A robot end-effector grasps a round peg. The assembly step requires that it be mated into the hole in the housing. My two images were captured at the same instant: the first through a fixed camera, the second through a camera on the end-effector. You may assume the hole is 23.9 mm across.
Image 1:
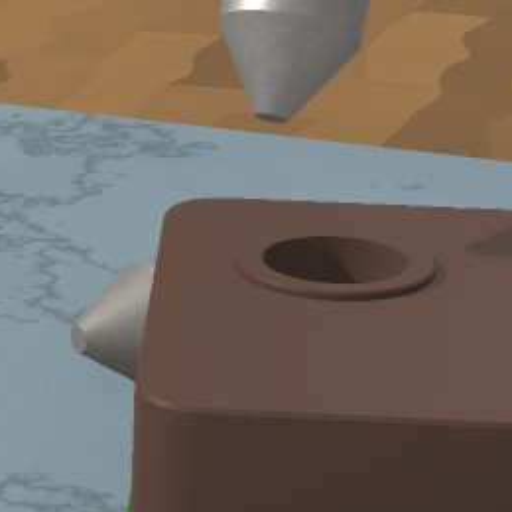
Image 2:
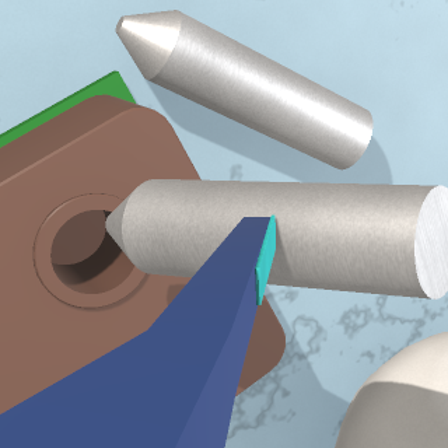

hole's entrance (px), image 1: [335, 259]
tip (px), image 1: [271, 118]
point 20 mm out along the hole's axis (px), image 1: [343, 139]
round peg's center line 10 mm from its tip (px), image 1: [284, 58]
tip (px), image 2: [113, 224]
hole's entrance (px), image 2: [95, 252]
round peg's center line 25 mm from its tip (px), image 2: [191, 228]
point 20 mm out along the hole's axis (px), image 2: [116, 270]
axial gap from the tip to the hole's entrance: 21.5 mm
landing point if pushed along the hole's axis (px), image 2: [90, 207]
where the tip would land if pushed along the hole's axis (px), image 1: [264, 246]

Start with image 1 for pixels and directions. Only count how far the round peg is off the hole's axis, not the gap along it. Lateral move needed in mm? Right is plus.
11.6 mm

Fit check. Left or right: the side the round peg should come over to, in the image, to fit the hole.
Right

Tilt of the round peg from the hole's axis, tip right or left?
left

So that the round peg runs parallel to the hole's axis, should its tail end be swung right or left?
left

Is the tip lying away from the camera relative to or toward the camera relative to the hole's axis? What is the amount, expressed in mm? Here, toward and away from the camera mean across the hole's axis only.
5.2 mm away

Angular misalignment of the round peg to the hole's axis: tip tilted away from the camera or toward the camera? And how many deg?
30° toward

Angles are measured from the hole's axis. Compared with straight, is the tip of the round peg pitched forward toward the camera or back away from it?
The tip is pitched forward toward the camera.

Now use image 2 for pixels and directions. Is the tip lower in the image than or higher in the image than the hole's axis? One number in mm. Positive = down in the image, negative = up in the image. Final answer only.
-12.7

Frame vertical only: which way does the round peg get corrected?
Toward the bottom

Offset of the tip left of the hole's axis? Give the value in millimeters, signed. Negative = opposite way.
0.3
